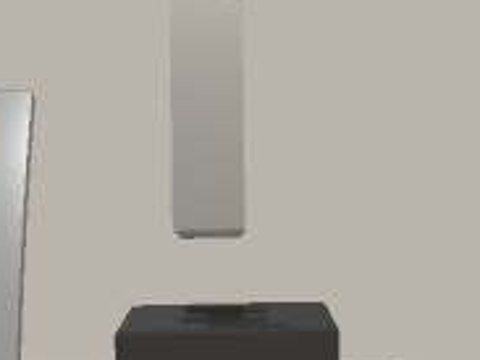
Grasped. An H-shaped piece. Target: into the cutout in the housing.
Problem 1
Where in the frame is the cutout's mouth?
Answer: [226, 314]
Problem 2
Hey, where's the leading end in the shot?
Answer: [210, 236]
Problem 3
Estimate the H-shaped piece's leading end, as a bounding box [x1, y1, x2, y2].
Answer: [178, 234, 240, 238]
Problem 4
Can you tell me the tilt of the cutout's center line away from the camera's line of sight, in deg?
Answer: 79
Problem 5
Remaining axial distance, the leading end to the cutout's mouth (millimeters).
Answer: 11.7 mm
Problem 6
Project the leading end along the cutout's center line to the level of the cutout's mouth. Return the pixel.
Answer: [211, 313]
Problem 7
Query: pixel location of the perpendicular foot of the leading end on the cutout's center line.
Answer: [225, 237]
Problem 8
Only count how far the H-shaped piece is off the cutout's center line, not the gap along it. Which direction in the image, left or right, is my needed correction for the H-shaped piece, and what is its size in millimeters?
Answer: Right, 2.2 mm
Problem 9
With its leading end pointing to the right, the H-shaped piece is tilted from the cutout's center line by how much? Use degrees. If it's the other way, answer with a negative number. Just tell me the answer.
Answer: 0
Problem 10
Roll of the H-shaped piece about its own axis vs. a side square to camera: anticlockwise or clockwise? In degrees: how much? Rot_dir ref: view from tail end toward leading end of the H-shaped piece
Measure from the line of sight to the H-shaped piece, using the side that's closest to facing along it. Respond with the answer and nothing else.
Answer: 2 degrees clockwise
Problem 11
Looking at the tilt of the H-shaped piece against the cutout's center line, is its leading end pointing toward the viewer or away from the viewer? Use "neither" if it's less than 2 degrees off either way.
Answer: Toward
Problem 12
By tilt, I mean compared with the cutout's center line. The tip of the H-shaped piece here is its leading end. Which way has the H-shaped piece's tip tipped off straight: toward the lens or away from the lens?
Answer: Toward the lens, by 9°.
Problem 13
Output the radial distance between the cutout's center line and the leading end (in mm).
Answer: 2.6
